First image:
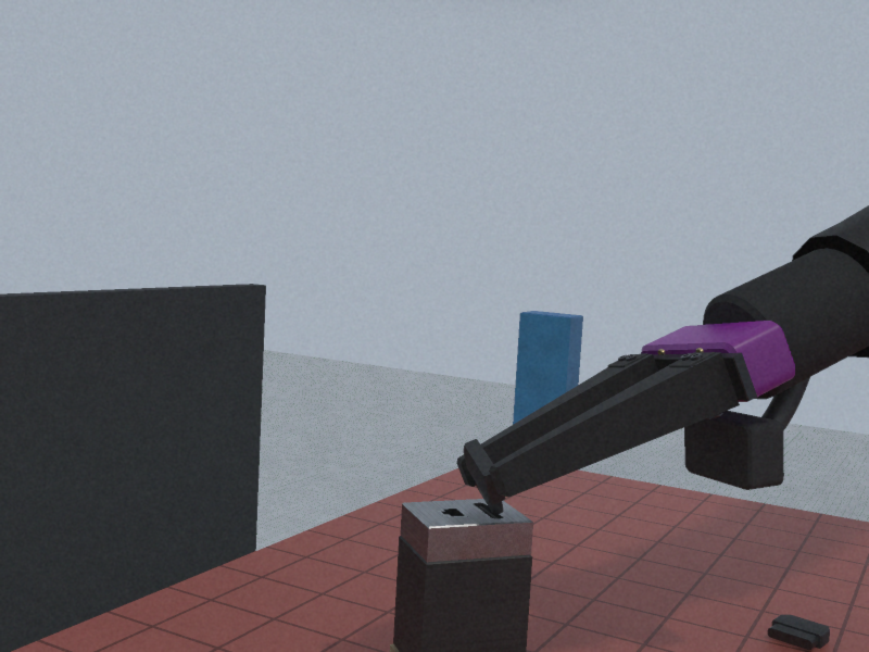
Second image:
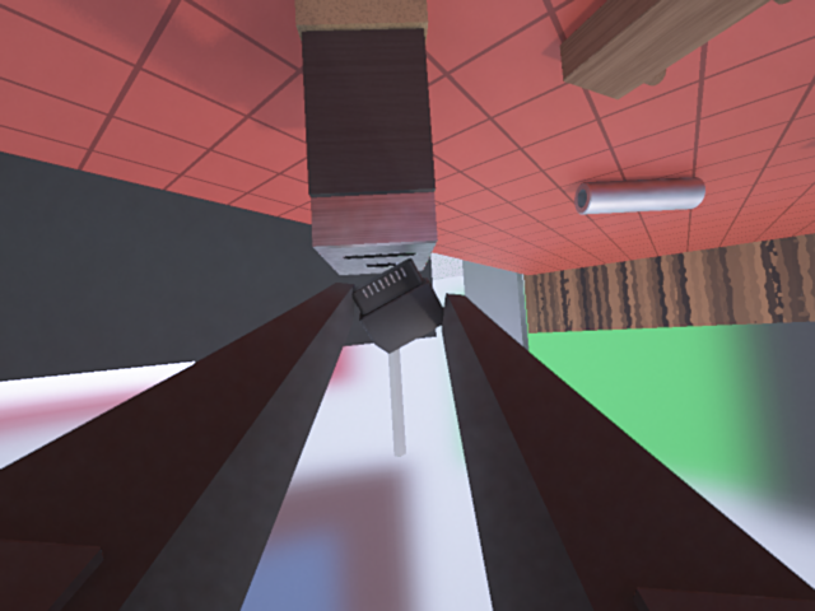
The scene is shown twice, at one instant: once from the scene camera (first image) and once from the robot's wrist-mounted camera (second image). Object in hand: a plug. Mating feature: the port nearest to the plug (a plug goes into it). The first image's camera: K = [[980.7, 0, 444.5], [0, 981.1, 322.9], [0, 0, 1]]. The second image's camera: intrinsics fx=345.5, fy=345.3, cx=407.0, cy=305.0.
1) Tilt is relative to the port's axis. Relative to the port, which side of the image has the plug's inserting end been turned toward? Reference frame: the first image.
Right
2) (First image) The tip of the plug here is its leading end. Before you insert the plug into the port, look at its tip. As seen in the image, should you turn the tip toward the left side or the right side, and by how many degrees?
The left side, 11 degrees
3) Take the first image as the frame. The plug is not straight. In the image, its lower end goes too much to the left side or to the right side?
right
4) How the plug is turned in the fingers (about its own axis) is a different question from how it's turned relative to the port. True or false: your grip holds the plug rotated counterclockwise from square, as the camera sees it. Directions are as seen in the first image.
False
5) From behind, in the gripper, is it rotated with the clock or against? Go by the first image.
with
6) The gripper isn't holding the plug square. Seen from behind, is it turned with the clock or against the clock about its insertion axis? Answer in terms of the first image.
It's turned with the clock.
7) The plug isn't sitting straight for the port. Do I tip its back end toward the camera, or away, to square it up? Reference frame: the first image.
Away
